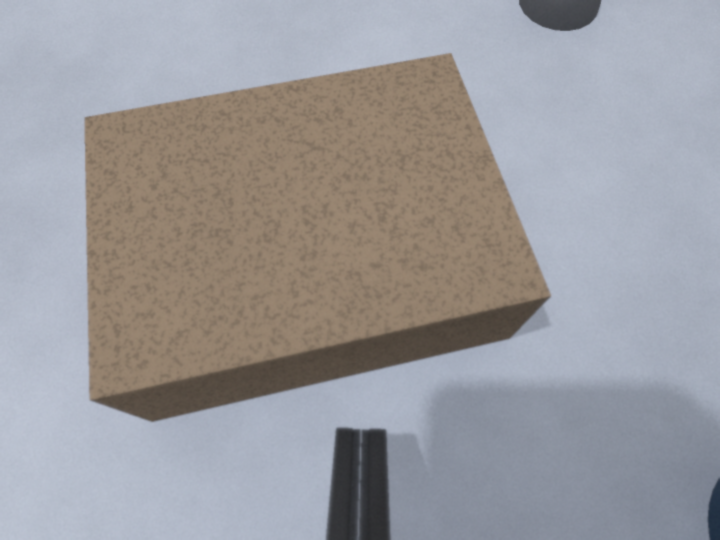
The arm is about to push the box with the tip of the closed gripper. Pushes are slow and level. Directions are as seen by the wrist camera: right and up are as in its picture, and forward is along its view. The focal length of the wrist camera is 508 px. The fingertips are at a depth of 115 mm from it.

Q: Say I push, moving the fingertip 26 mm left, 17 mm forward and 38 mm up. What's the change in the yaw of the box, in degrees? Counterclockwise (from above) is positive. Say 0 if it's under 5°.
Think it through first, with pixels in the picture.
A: The push goes from (360, 444) to (260, 276).
In the picture, it goes mostly up.
The center of mass is at (305, 232). Projected to the push's height, it's at (301, 214).
The push's line passes left of the center of mass.
Pushing up, left of the center of mass, turns it clockwise.
Answer: -18
